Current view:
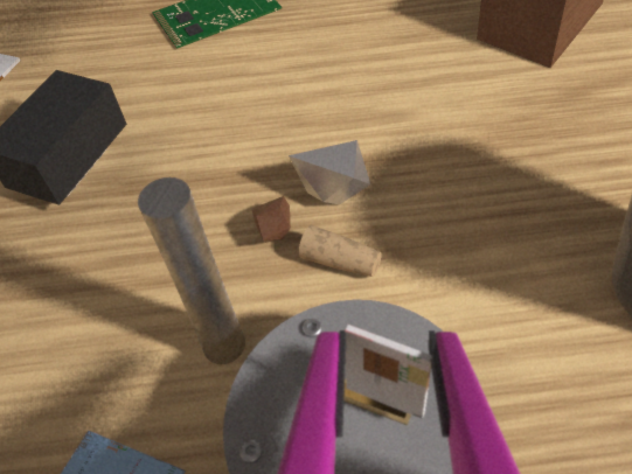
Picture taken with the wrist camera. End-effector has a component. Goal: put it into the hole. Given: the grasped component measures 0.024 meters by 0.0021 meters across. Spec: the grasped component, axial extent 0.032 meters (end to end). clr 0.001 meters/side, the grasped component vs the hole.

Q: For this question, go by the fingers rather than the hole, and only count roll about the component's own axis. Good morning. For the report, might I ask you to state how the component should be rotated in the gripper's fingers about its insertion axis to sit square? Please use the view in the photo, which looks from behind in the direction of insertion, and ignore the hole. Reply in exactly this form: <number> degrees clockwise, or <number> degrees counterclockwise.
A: 23.3 degrees counterclockwise

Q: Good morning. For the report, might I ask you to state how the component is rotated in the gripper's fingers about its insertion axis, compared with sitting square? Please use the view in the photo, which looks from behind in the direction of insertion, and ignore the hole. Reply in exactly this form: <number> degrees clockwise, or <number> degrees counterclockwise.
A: 23.3 degrees clockwise

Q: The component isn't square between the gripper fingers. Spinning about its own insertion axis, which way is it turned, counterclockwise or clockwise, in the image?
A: clockwise

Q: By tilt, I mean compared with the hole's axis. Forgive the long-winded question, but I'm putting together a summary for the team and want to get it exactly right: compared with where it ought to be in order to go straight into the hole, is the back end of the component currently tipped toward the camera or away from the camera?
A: Away

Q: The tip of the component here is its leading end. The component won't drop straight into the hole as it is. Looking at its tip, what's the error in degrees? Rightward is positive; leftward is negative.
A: -2.1°

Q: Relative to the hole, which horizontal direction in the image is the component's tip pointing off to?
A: Left

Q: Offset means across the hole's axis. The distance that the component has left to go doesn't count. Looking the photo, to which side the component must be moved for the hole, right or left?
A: Left

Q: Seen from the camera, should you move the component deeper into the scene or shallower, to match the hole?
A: Deeper
